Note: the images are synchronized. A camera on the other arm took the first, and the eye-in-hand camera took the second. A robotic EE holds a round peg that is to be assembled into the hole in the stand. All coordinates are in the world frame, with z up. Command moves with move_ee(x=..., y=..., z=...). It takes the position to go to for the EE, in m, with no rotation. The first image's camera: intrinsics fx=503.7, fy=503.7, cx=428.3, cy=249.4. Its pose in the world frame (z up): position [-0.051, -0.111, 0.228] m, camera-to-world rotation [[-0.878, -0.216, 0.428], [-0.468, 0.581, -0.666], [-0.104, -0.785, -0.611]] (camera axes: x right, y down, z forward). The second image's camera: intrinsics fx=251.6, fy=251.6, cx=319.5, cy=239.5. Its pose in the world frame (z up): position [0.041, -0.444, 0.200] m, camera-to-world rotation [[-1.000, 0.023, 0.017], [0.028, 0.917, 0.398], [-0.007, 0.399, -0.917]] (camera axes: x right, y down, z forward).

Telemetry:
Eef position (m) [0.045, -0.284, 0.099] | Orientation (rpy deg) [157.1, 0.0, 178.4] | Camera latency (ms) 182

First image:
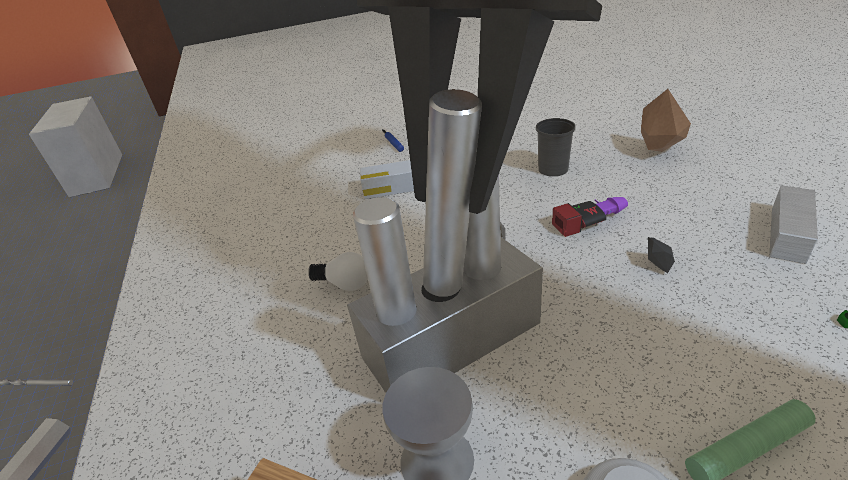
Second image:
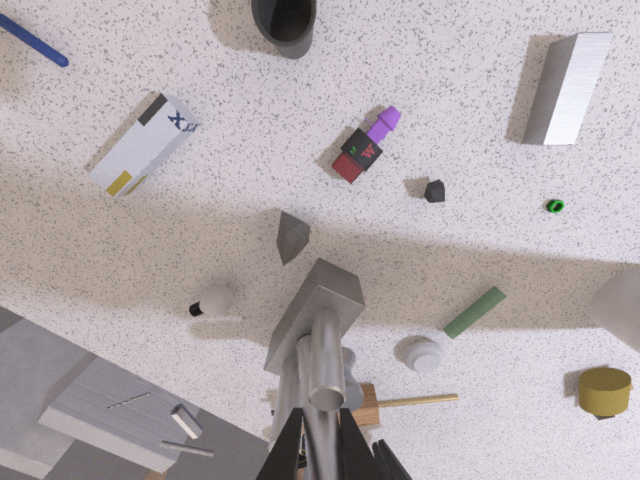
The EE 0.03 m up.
move_ee(x=0.045, y=-0.284, z=0.129)
